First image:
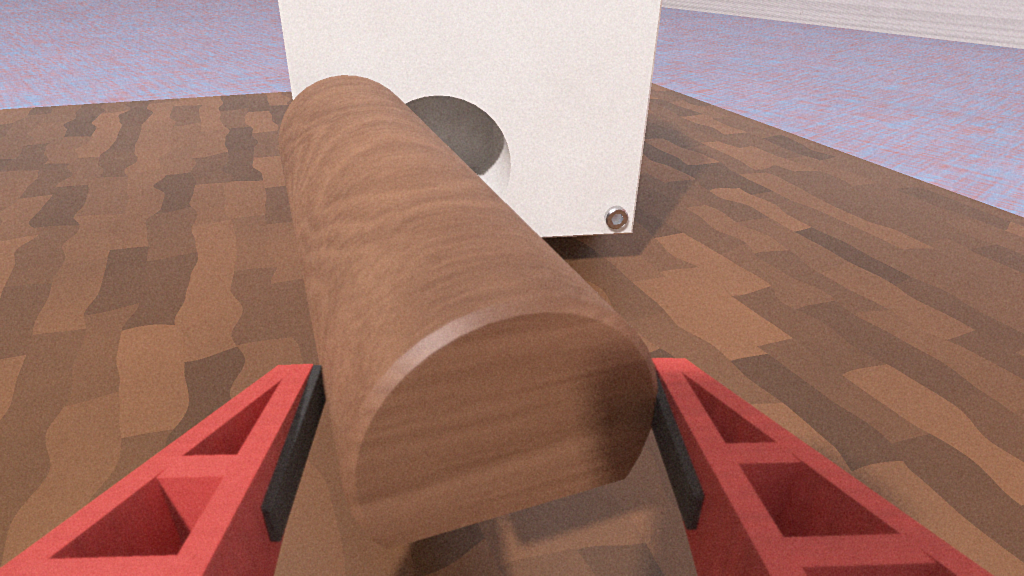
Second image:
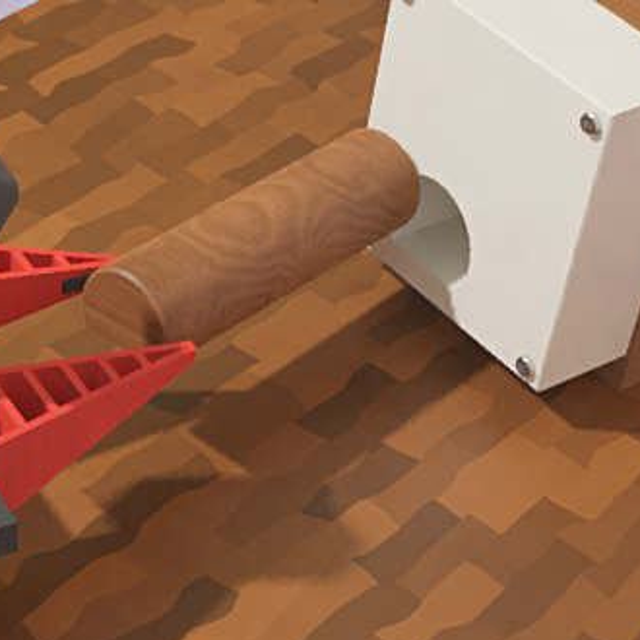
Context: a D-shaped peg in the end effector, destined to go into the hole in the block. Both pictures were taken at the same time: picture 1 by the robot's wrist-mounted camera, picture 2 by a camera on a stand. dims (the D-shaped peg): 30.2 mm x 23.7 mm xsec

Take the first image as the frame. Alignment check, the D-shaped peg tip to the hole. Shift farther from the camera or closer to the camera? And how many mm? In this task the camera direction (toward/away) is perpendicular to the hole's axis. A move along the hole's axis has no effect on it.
6.2 mm farther
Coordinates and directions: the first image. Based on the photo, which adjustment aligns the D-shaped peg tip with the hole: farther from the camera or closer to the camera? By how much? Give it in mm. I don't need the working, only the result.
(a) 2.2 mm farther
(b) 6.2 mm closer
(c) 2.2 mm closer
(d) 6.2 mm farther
d
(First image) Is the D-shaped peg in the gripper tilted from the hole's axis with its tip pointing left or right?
Left
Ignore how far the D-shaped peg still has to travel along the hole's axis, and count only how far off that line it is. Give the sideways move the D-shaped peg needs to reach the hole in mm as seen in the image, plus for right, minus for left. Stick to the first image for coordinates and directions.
+20.4 mm
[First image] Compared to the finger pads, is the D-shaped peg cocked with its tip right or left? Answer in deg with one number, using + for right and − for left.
-18
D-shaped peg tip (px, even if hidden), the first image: [350, 144]
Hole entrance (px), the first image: [440, 168]
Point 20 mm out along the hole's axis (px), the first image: [446, 199]
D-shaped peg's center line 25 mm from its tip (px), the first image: [368, 179]
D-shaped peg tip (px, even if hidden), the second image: [378, 178]
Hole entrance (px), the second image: [428, 234]
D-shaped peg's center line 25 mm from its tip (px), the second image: [321, 210]
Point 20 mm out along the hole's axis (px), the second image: [372, 255]
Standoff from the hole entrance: 3.0 mm
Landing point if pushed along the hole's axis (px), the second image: [386, 175]
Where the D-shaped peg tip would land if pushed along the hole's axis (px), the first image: [350, 140]
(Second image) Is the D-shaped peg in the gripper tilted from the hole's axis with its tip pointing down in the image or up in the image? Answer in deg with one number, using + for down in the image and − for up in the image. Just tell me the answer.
-7
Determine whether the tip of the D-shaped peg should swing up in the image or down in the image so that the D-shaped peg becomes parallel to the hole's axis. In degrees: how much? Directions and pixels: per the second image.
7° down
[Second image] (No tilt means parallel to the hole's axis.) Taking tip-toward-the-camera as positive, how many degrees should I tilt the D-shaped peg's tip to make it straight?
9 degrees
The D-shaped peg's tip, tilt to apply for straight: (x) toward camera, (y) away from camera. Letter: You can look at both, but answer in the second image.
x
